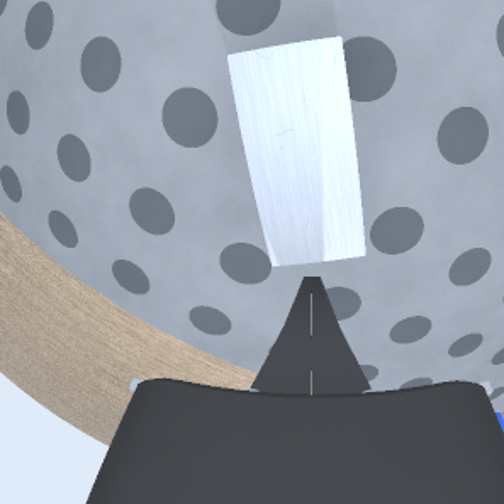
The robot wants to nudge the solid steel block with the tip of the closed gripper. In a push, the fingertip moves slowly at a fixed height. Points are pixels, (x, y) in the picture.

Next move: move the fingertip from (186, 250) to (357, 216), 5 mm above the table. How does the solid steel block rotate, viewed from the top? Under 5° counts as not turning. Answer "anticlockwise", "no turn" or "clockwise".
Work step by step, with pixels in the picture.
In the picture, it goes mostly right.
The center of mass is at (303, 157).
The push's line passes below the center of mass.
Pushing right, below the center of mass, turns it counterclockwise.
Answer: anticlockwise
